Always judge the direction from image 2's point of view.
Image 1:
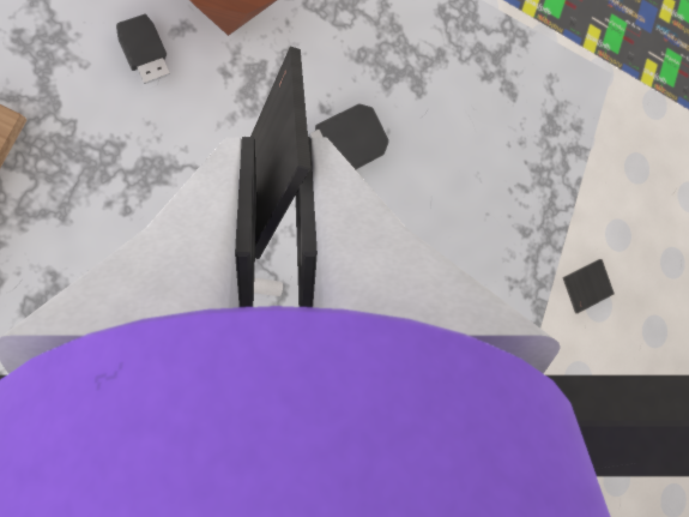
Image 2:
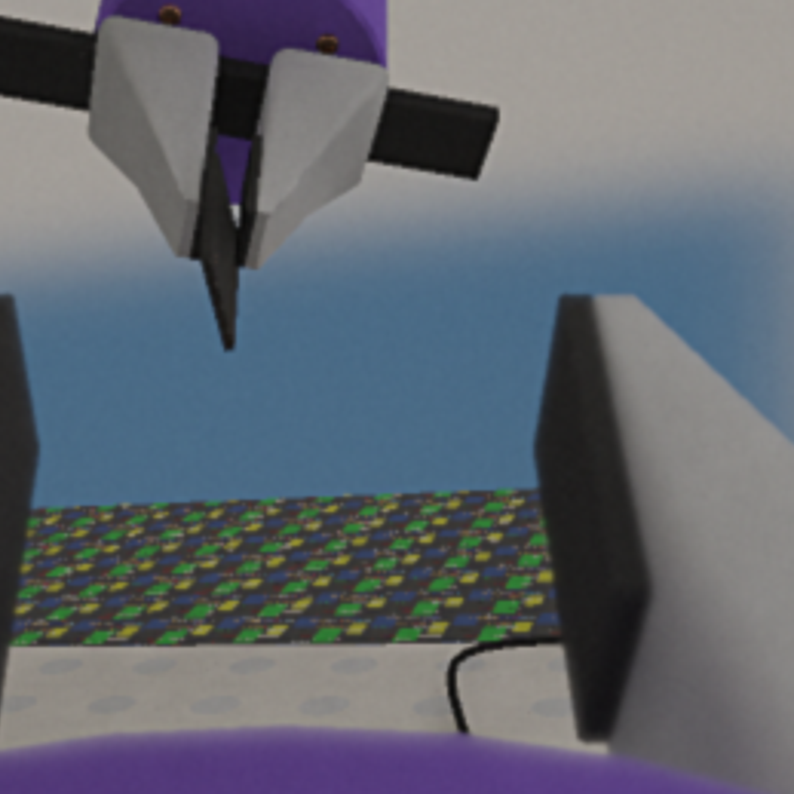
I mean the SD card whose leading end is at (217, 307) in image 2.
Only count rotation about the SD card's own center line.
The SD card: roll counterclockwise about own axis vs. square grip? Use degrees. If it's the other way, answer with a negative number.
+20
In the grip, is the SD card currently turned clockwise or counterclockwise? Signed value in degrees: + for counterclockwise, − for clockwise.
+20
